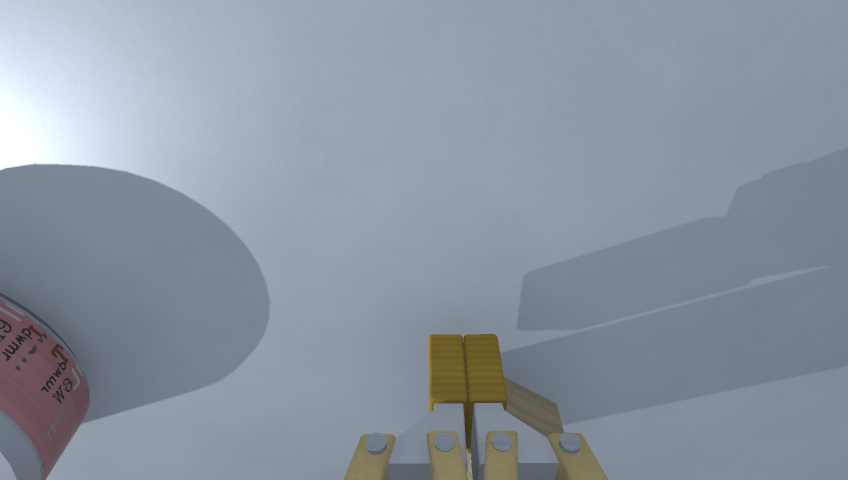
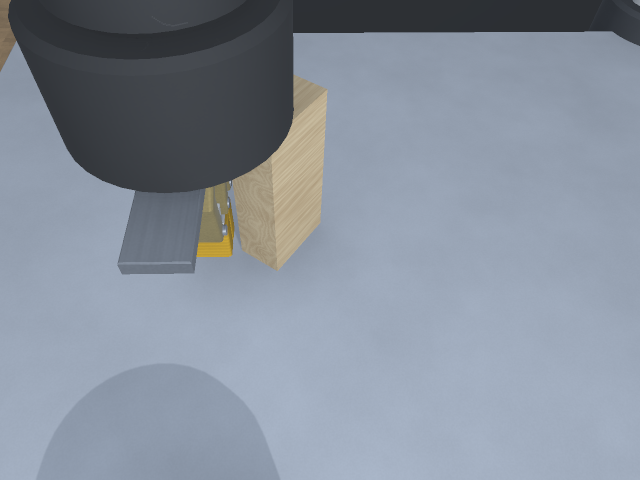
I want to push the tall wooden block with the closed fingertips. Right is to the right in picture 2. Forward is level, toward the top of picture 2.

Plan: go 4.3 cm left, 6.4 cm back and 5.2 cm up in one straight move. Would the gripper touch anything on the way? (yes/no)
no
